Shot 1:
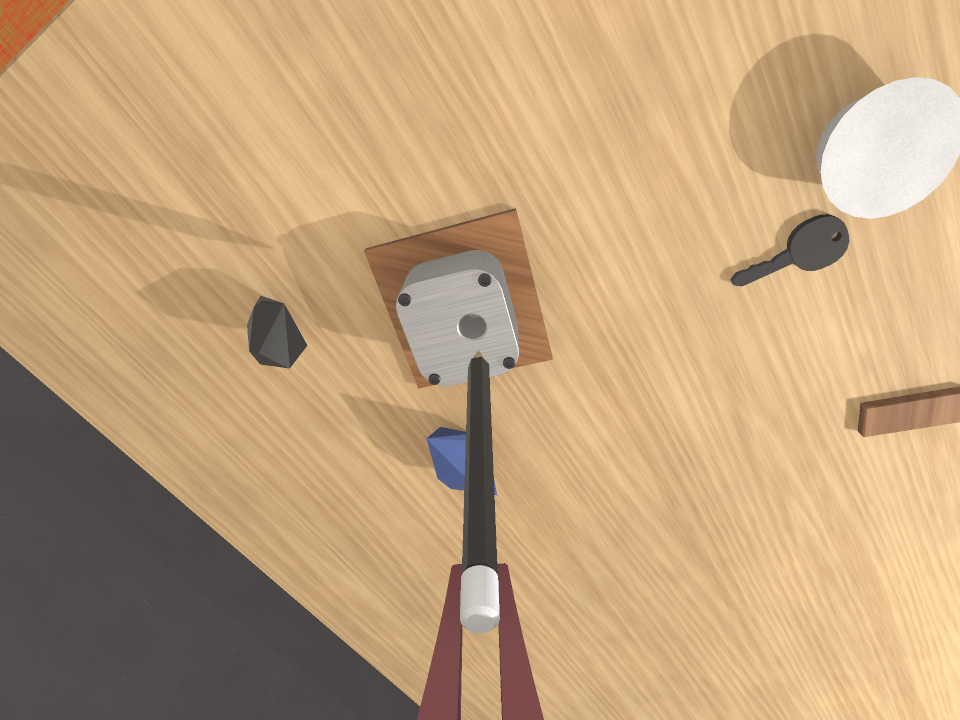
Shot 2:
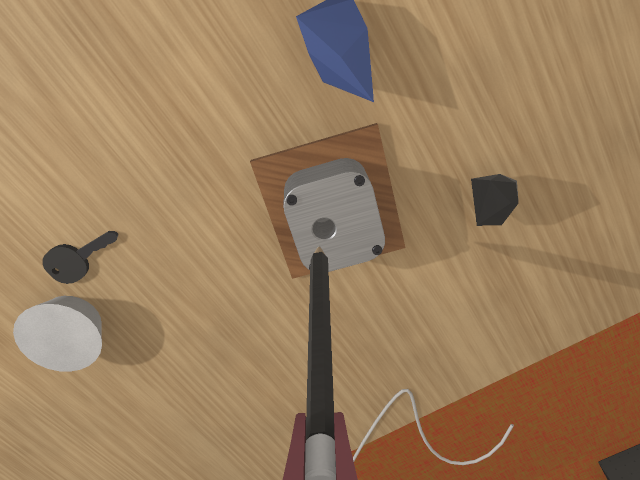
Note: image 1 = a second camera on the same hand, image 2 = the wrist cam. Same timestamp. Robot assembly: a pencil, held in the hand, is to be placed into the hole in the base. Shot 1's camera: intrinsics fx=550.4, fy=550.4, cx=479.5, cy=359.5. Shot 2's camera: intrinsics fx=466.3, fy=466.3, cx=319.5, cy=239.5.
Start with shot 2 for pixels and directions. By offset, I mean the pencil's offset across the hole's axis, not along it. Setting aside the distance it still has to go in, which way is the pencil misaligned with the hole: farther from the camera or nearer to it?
Nearer
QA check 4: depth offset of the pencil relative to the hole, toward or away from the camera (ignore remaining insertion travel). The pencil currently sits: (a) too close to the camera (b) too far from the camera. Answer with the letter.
a
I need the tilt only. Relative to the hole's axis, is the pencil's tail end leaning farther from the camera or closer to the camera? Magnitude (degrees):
farther, 2 deg
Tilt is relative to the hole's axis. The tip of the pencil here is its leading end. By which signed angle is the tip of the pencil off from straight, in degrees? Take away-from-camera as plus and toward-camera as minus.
-2°
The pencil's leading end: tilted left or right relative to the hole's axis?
right
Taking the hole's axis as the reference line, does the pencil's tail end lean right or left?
left
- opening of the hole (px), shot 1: (472, 327)
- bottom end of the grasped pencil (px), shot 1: (478, 351)
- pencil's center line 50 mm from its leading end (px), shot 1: (478, 425)
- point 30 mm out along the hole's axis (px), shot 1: (467, 363)
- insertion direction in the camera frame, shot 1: [0.05, -0.50, 0.87]
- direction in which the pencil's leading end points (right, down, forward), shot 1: [0.00, -0.47, 0.88]
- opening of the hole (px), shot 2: (324, 229)
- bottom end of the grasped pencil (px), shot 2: (319, 246)
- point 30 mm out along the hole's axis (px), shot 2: (328, 257)
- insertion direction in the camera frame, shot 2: [-0.06, -0.44, 0.90]
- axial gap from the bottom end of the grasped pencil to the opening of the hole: 19 mm
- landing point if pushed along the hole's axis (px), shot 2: (317, 228)
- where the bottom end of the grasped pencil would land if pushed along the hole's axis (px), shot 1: (480, 328)
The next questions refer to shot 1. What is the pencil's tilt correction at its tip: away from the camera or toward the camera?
The tip needs 2° toward the camera.
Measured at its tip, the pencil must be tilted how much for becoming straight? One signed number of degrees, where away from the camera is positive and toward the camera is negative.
-2°
